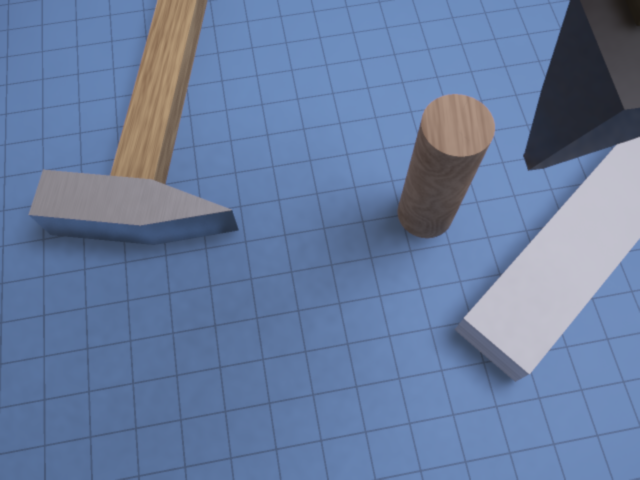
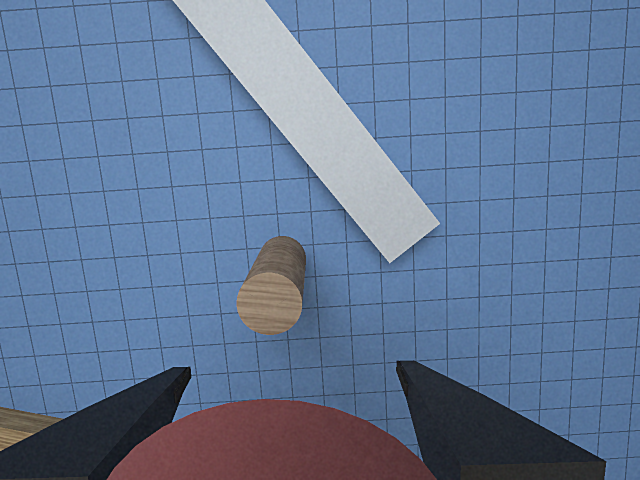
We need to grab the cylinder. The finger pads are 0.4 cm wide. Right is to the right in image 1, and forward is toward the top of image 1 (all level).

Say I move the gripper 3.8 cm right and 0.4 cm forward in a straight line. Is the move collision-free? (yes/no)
yes
